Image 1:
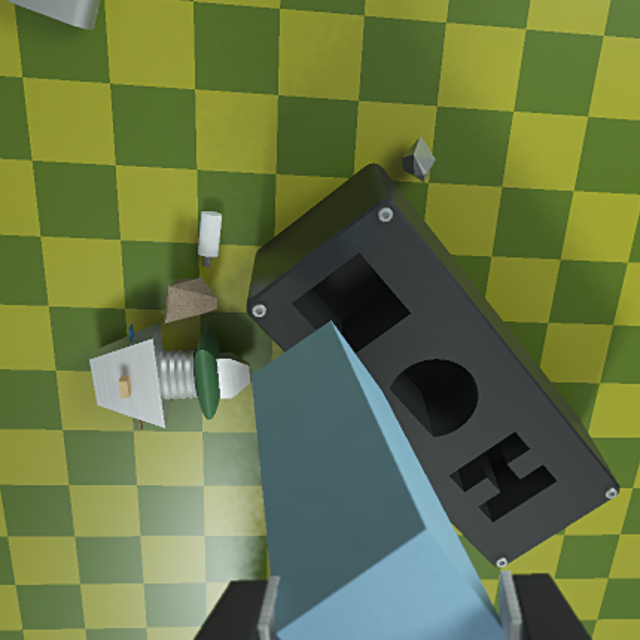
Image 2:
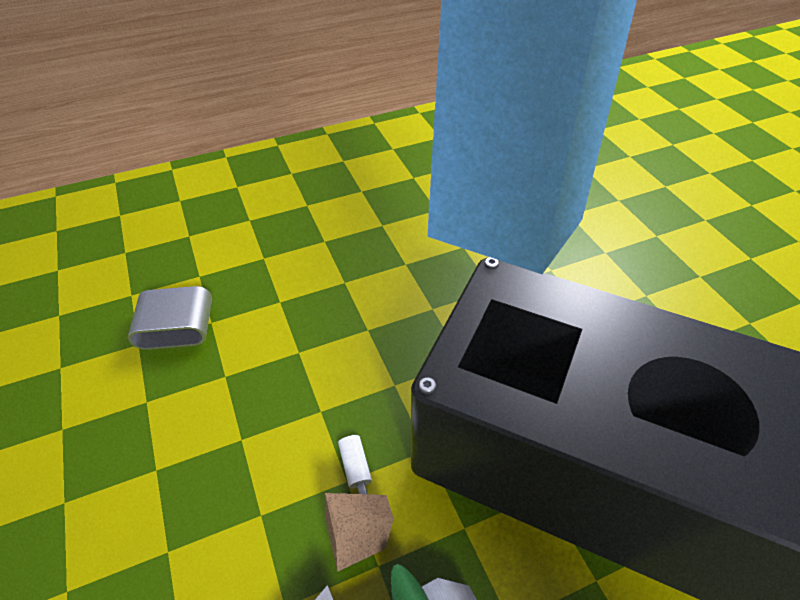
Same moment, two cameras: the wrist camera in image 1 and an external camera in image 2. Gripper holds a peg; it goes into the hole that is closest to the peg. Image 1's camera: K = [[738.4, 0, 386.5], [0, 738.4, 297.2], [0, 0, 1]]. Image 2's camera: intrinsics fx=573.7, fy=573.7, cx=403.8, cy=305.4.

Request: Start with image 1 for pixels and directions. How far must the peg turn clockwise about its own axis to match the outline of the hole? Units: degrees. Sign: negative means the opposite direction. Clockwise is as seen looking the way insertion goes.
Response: -5.9
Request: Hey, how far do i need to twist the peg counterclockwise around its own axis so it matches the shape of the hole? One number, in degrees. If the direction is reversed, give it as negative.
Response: 5.9
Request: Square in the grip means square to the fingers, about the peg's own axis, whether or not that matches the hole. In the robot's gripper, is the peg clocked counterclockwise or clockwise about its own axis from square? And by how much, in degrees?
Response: counterclockwise, 30.7°
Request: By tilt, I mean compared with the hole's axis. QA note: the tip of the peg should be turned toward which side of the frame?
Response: Right
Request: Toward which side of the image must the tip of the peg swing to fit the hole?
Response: Right
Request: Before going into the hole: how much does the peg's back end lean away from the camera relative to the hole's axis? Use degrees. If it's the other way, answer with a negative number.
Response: -8.2
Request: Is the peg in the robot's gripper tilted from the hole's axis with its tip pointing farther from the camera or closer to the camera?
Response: farther
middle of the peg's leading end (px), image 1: (318, 383)
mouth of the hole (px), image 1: (352, 308)
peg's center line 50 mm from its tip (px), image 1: (340, 452)
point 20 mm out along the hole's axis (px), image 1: (354, 330)
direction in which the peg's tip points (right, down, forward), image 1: [-0.21, -0.27, 0.94]
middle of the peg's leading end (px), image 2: (507, 228)
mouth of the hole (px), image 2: (521, 347)
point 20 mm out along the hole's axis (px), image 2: (530, 311)
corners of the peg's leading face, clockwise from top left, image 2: (427, 236), (478, 190), (582, 219), (542, 274)
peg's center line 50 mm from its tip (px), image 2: (538, 29)
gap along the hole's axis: 61.2 mm
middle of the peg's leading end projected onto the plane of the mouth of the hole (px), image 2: (484, 360)
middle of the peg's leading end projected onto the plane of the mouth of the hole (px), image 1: (316, 306)
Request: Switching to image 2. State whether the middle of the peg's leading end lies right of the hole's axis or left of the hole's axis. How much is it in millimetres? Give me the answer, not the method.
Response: left, 11.7 mm
